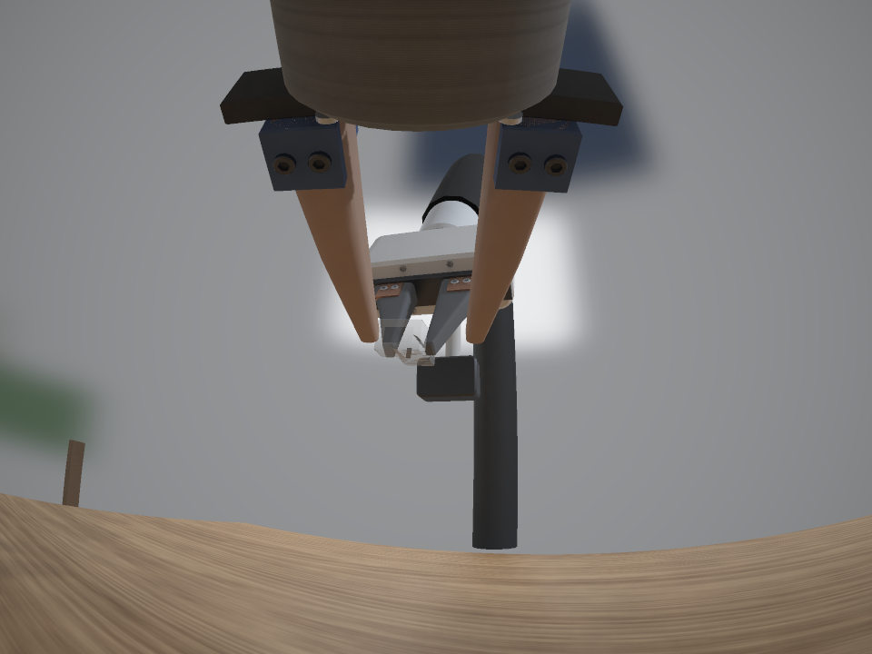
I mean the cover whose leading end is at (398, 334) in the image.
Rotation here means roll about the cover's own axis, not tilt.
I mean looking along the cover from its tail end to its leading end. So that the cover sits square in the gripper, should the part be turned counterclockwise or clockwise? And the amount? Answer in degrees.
4° clockwise
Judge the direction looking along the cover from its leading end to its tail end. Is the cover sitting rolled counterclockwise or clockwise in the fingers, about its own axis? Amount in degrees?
4° clockwise
